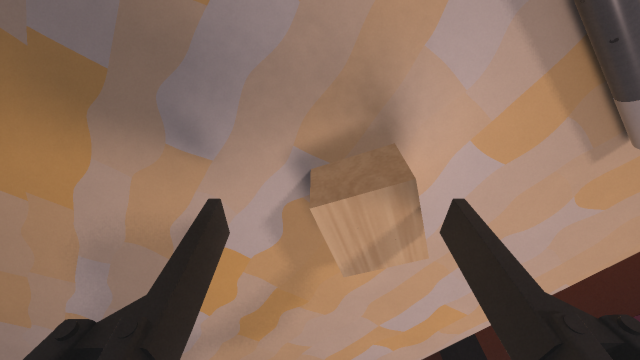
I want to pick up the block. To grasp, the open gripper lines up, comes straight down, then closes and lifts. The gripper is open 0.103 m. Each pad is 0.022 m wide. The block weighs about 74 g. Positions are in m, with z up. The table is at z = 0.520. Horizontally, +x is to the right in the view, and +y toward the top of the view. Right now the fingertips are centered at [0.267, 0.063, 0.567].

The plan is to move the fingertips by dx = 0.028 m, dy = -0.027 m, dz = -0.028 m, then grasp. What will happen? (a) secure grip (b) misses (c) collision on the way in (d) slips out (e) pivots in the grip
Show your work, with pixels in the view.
Open fingertips: [293, 218] and [458, 218]
Their height above the table: 0.020 m
Way in: clear.
The fingers overlap it by 0.018 m from their tips.
Width at the pads: 0.063 m
Once gripped, the pads press on it about 15° from head-on.
Weight: about 74 g
Center of mass: [368, 212], 0.005 m horizontally from the middle of where it's gripped
The pads can hold that.
Answer: a

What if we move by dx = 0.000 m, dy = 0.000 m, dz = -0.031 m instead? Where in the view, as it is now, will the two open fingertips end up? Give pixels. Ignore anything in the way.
[242, 179] and [422, 179]

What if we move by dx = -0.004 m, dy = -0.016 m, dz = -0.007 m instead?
[228, 230] and [423, 230]
